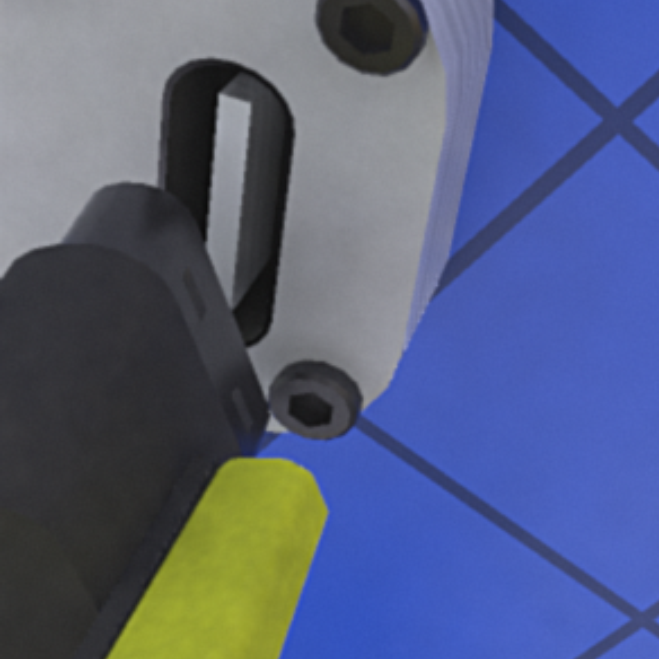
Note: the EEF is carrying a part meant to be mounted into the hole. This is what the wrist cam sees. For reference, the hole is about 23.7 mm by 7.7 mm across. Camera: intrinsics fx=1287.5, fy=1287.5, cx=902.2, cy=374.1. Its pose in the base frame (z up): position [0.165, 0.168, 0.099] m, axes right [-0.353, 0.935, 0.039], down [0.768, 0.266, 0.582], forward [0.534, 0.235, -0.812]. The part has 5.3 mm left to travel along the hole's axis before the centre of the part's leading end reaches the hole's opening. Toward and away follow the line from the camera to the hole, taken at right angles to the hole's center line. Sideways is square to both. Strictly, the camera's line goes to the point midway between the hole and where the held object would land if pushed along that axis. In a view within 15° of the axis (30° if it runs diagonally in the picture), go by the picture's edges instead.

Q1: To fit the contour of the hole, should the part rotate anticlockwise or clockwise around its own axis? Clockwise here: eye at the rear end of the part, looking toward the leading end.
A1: clockwise
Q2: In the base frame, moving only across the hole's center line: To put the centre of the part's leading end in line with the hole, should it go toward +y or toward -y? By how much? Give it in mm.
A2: +y, 0.1 mm
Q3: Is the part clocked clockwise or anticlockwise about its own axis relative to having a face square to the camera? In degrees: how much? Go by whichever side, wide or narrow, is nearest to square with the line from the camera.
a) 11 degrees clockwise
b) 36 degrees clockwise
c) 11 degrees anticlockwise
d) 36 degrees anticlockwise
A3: d
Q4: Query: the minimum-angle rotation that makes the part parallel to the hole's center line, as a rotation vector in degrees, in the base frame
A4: [7, -1, 0]
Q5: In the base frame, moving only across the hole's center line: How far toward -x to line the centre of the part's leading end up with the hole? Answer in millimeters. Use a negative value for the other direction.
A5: +6.0
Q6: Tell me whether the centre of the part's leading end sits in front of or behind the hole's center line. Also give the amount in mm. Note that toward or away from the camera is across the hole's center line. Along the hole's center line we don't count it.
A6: behind, 5.5 mm
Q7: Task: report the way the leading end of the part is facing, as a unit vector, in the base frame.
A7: [-0.01, -0.12, -0.99]
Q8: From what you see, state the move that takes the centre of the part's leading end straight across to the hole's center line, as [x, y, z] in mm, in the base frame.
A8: [-6.0, 0.1, 0.0]
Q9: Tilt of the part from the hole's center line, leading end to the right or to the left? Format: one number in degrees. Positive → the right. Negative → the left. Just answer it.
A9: -7
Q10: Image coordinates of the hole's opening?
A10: [220, 215]
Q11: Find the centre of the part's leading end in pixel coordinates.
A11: [184, 320]
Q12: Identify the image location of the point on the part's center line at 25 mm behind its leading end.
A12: [58, 581]
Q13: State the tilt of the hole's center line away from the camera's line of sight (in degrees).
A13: 37 degrees
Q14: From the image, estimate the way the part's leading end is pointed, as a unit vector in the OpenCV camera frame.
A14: [-0.14, -0.62, 0.77]
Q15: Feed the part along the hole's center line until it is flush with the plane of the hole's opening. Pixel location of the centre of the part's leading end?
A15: [213, 281]
